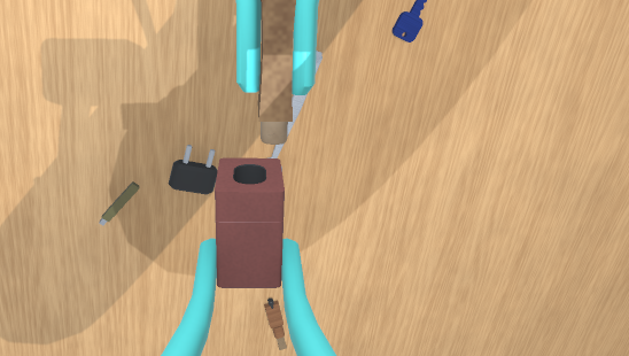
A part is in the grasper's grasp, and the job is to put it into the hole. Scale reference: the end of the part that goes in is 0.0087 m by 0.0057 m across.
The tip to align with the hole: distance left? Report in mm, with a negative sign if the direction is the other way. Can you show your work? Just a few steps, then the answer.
Tip at (273, 137), hole at (249, 173)
Gap along the axis ≈ 8.1 mm
Pushed straight in, it lands at (272, 171)
Its miss has a component of 22.8 px right
Scale that way ≈ 4.48 px/mm
Offset = 22.8 / 4.48 = 5.1 mm
Answer: 5.1

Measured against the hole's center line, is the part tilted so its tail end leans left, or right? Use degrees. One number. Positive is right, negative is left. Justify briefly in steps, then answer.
Tip at (273, 137)
20 mm back along its center line: (276, 45)
If it were straight, that would be at (275, 45)
The difference has a component of 0.2 px right
At about 4.94 px/mm, that's 0.2 / 4.94 = 0.0 mm
Its tail end leans asin(0.0 / 20) = 0° that way
Answer: 0

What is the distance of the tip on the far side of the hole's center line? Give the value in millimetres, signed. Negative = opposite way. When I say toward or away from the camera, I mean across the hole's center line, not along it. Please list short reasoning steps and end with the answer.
Tip at (273, 137), hole at (249, 173)
Gap along the axis ≈ 8.1 mm
Pushed straight in, it lands at (272, 171)
Its miss has a component of 2.5 px to the far side
Scale that way ≈ 1.91 px/mm
Offset = 2.5 / 1.91 = 1.3 mm
Answer: 1.3

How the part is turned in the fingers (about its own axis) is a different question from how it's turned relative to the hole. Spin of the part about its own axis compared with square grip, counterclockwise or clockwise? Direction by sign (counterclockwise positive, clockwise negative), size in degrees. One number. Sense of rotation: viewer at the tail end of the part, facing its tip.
16

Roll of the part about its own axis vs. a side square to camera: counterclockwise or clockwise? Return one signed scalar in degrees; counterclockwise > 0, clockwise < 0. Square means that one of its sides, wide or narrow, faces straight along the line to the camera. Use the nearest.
3
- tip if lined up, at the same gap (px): (250, 139)
